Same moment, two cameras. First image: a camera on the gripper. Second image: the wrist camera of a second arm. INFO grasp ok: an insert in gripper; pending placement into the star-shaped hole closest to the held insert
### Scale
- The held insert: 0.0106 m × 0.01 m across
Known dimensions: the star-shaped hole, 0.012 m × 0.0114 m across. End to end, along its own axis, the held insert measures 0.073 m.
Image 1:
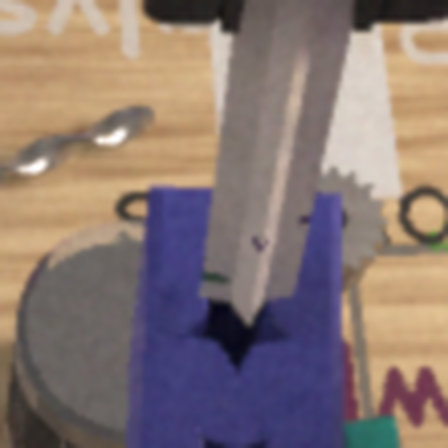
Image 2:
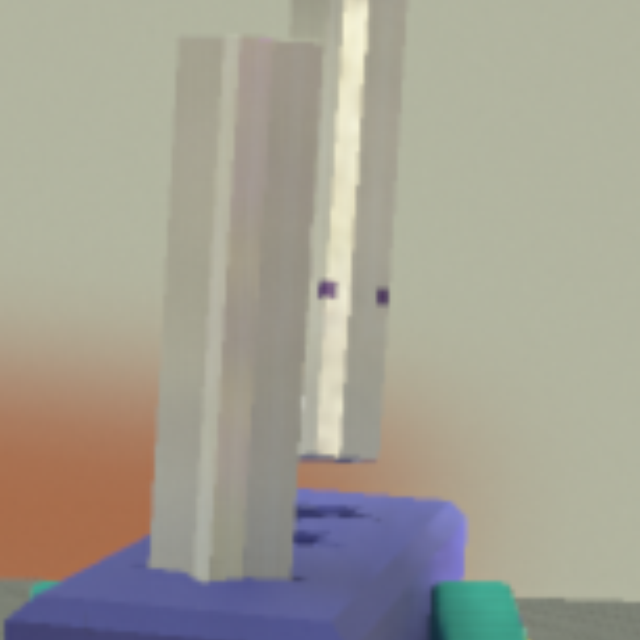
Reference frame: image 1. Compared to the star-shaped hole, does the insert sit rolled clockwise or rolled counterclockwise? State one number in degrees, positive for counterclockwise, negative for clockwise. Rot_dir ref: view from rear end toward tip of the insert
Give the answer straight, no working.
+3
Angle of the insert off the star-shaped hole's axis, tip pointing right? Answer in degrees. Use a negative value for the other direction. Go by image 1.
+3
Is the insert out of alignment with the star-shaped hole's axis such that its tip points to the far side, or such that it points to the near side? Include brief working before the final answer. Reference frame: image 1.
If it were straight, the insert would be seen about 25° from end-on
It's seen about 34° from end-on
Its rear end leans 34 - 25 = 9° to the far side, so its tip points to the near side
Answer: Near side
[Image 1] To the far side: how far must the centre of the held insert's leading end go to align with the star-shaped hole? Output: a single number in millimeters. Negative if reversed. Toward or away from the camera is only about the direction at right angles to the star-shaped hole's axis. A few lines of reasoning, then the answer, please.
Image 1: tip at (245, 284), star-shaped hole at (237, 319)
Image 2: tip at (321, 459), star-shaped hole at (310, 510)
Let g be the gap along the axis, d the offset away from image 1's camera, and s the offset to the right in image 1
s ≈ -0.2 mm
In image 1 it looks 4.1 mm out along the axis: 0.41 g + 0.91 d = 4.1
In image 2 it looks 4.6 mm out along the axis: 0.99 g + 0.11 d - 0.05 s = 4.6
Solving: g = 4.4 mm, d = 2.5 mm
Answer: -2.5
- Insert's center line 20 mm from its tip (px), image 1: (264, 174)
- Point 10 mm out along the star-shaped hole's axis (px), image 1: (247, 283)
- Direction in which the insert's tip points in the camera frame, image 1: [0.02, 0.44, 0.90]
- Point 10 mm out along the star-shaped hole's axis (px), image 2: (316, 398)
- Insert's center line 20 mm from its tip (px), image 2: (335, 238)
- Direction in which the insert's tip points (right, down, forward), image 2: [-0.07, 1.00, -0.06]
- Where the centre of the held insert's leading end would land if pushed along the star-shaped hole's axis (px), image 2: (318, 507)
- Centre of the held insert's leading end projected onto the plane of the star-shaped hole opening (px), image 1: (241, 299)
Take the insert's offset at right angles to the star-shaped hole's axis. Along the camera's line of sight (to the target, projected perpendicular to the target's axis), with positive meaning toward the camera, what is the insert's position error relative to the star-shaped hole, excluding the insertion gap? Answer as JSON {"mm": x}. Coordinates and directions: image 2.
{"mm": -2.5}
